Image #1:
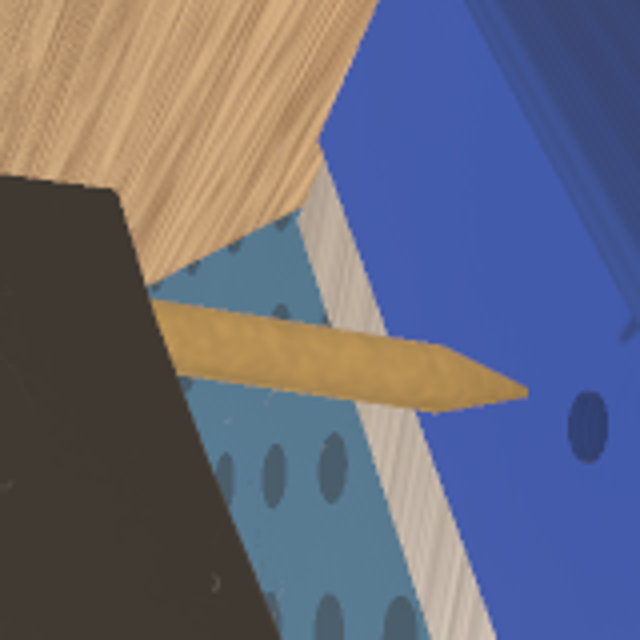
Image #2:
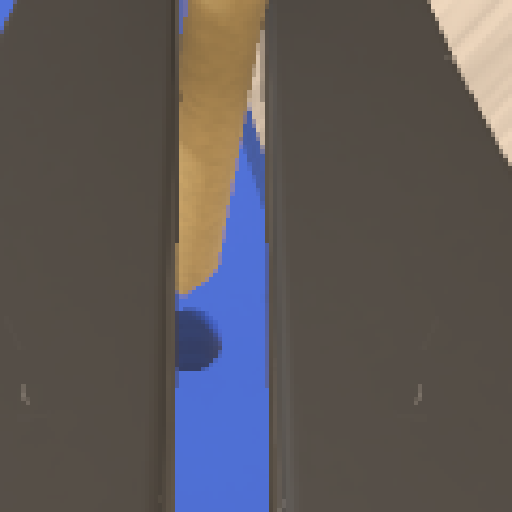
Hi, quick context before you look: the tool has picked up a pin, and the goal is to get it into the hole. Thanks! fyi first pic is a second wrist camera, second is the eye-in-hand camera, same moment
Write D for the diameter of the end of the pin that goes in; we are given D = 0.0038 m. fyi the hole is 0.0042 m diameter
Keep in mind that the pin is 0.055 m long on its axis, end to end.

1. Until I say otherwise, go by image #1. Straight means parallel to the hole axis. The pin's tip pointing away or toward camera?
away
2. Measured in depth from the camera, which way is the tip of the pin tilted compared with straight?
Away from the camera
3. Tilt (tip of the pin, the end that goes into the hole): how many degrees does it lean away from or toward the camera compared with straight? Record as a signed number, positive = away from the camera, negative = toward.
4°
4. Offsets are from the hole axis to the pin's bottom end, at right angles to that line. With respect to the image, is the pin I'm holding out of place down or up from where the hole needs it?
up
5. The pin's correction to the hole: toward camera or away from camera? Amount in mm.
Toward camera, 1.4 mm.
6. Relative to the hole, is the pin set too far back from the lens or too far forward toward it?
Too far back from the lens, 1.4 mm.
